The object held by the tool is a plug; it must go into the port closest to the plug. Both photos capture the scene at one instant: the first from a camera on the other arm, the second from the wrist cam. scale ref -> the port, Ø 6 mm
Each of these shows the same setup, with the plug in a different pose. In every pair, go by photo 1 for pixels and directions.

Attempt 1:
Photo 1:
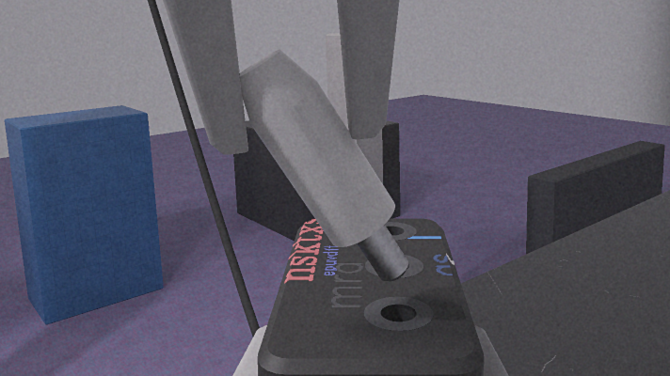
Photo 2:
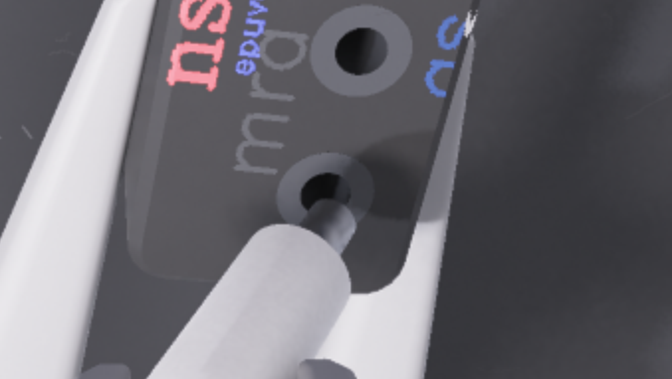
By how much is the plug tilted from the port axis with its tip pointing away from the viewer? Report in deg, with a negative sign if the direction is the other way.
9
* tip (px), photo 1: [396, 273]
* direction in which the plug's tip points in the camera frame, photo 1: [0.51, 0.82, 0.27]

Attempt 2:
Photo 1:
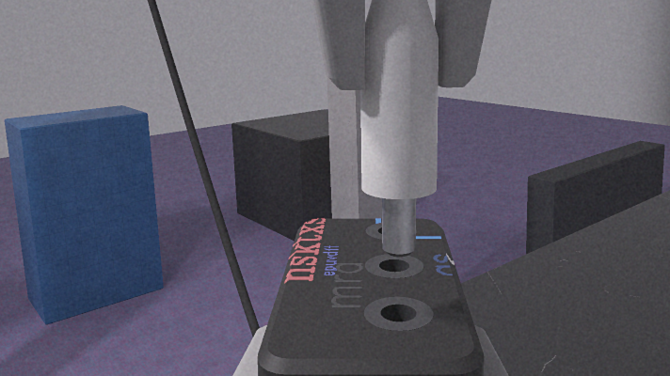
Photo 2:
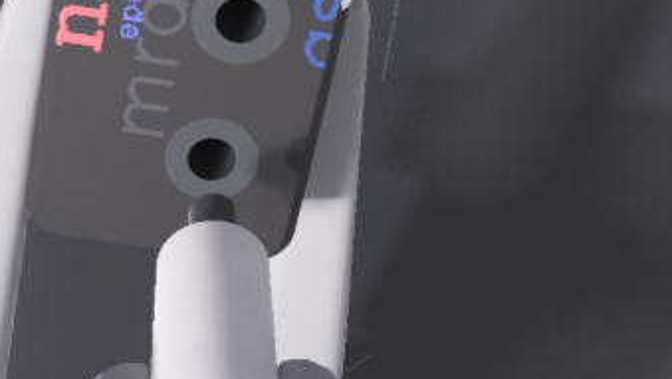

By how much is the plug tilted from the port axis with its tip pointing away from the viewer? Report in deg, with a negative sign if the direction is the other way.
0
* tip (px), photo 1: [399, 252]
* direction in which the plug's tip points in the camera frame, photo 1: [0.01, 0.98, 0.19]

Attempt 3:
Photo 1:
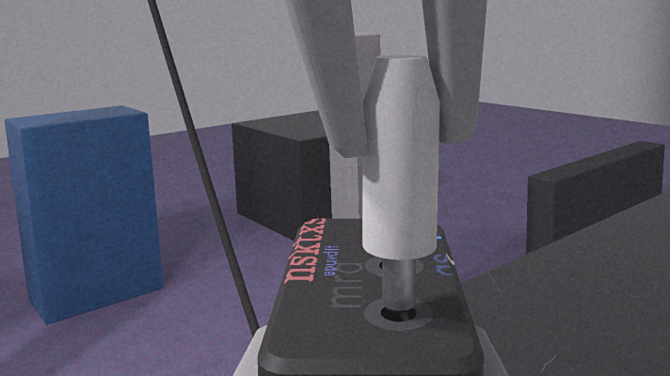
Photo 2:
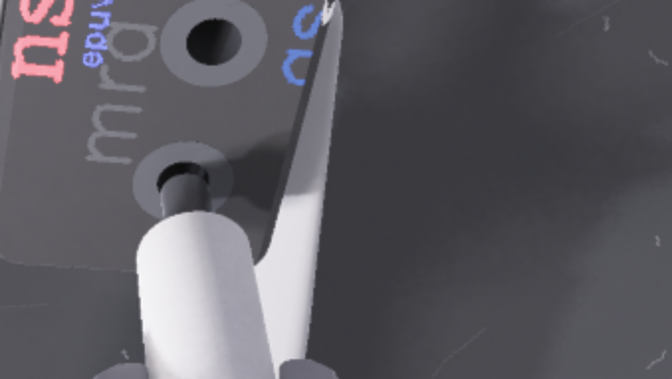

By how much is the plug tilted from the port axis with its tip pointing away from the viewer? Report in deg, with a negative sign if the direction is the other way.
0
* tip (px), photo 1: [398, 307]
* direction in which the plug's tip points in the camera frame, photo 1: [0.00, 0.98, 0.19]

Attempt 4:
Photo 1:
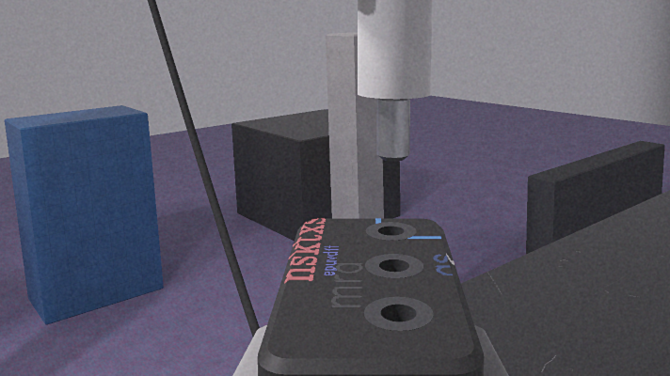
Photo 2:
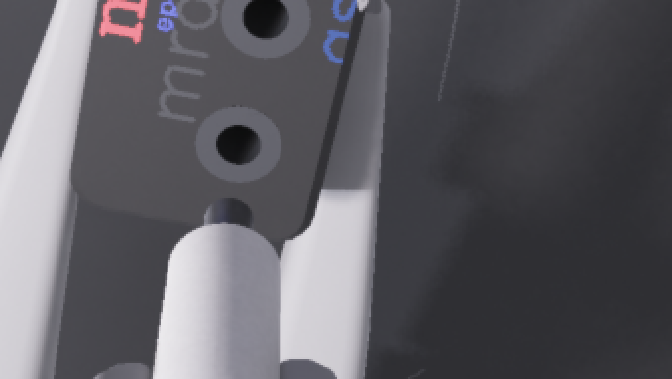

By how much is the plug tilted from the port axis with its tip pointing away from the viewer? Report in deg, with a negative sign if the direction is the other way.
0
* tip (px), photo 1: [393, 158]
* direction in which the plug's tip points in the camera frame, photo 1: [0.00, 0.98, 0.18]
